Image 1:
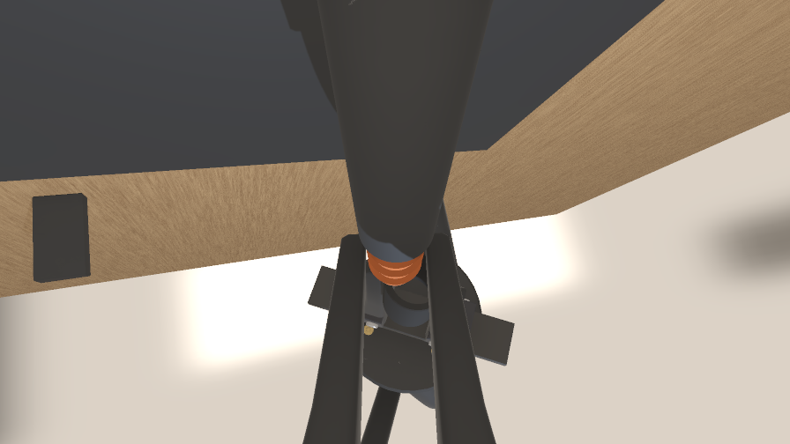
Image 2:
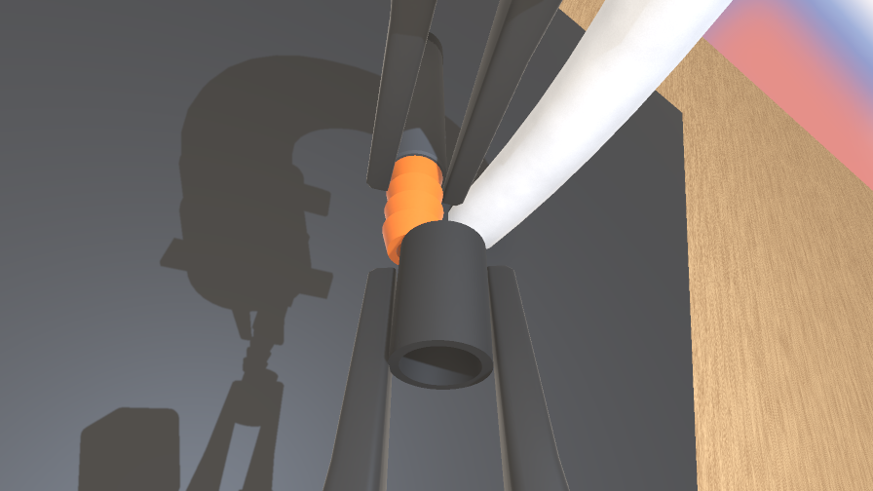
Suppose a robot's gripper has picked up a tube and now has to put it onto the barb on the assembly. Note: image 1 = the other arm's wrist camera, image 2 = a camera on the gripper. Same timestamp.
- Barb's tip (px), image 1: (394, 266)
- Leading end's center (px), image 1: (417, 277)
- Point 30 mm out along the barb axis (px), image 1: (393, 293)
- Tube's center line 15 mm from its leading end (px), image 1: (412, 290)
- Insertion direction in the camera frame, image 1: [0.01, -0.43, -0.90]
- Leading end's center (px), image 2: (443, 249)
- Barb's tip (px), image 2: (412, 251)
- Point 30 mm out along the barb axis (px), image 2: (407, 374)
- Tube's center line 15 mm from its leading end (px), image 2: (441, 305)
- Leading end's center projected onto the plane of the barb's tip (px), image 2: (443, 247)
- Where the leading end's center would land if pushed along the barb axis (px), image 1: (417, 277)
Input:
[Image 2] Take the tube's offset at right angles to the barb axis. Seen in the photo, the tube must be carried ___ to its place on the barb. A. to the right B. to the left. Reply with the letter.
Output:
B
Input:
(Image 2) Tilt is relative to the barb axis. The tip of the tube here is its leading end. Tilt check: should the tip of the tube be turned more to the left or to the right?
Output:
left
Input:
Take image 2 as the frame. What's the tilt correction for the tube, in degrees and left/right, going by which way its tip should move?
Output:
2.0° left
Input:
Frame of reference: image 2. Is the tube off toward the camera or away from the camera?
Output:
toward the camera
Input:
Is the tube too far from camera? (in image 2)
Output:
No
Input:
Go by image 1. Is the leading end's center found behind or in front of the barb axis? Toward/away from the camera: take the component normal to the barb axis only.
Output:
In front
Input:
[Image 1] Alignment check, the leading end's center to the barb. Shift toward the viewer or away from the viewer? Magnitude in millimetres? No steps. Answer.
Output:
2.3 mm away
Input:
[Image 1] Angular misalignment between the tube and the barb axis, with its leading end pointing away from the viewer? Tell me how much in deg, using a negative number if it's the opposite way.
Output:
-1.7
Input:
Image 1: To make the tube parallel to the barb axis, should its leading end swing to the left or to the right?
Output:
Left
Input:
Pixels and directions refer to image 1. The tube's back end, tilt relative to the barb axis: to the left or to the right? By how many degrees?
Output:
1.8° left
